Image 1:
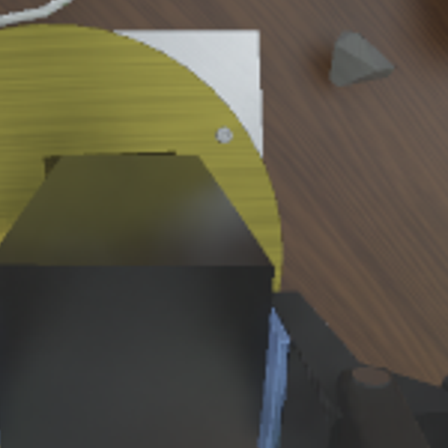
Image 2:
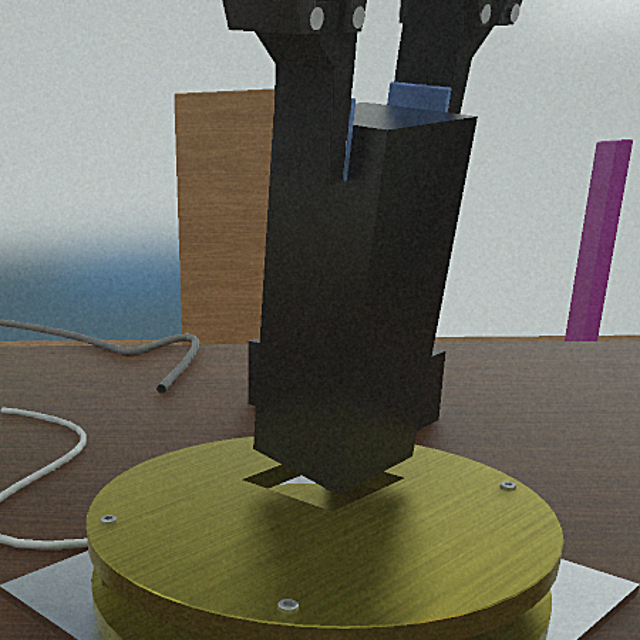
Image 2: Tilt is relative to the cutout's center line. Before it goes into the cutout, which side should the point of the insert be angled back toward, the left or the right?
It should be angled back toward the right.
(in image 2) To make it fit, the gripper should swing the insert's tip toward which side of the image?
Right
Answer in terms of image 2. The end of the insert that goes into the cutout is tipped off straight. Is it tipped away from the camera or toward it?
away
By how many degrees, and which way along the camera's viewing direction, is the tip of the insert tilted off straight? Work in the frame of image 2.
10° away from the camera
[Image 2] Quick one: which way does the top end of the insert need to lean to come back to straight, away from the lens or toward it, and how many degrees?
Away from the lens, 10°
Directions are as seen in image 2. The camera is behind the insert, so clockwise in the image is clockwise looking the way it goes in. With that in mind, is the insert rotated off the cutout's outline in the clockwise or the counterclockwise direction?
It's rotated off in the clockwise direction.
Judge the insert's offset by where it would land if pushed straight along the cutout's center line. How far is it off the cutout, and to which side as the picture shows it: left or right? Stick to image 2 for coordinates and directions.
3.0 mm to the right
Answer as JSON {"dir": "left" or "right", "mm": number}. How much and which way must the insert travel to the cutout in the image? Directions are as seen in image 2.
{"dir": "left", "mm": 3.0}
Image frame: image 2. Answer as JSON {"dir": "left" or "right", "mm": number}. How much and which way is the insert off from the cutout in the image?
{"dir": "right", "mm": 3.0}
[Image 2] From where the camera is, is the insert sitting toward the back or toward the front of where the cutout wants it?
back
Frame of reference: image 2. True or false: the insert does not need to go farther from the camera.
True
